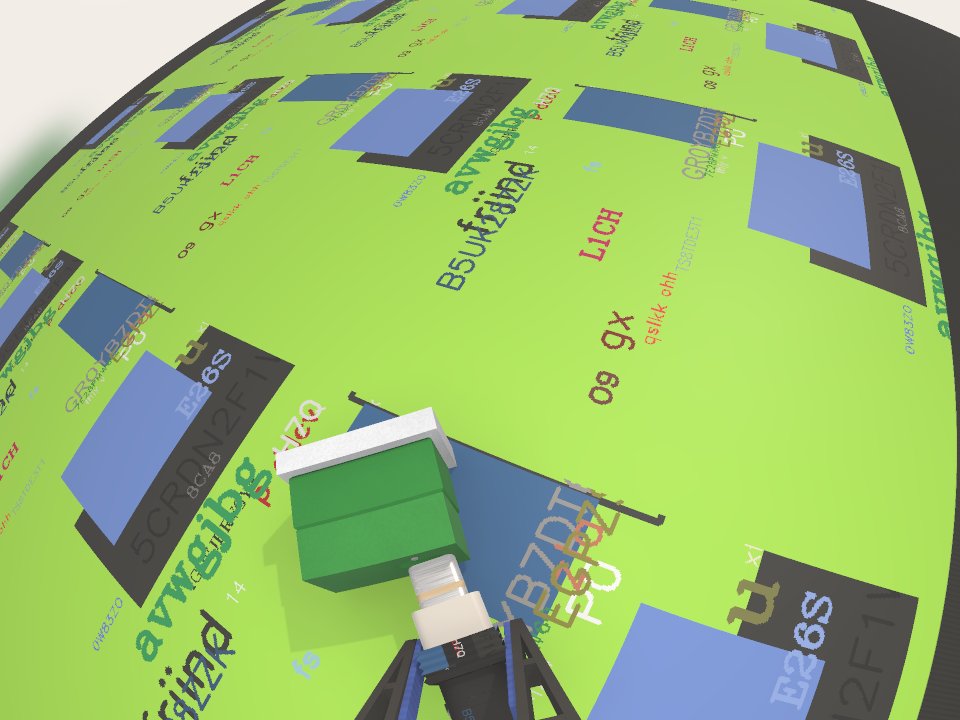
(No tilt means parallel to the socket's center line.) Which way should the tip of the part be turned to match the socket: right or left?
Right

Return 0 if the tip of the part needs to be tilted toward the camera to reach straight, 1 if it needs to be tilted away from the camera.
0

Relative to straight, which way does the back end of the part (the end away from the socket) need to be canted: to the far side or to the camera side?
Far side

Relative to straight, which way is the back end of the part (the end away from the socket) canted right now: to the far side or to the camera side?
Camera side

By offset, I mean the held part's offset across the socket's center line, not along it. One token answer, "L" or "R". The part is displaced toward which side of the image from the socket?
R

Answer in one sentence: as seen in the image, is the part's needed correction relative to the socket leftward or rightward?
Its needed correction is leftward.
